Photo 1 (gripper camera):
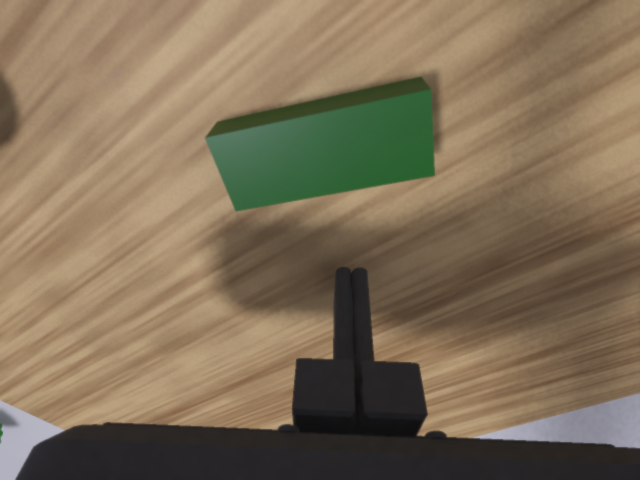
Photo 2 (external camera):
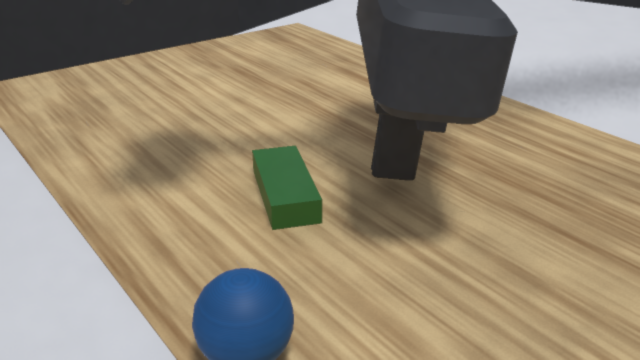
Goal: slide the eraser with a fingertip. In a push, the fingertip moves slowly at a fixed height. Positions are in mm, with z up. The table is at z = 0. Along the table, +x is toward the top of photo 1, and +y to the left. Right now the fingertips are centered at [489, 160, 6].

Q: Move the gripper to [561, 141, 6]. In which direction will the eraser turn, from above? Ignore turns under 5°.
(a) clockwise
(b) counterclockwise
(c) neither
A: b
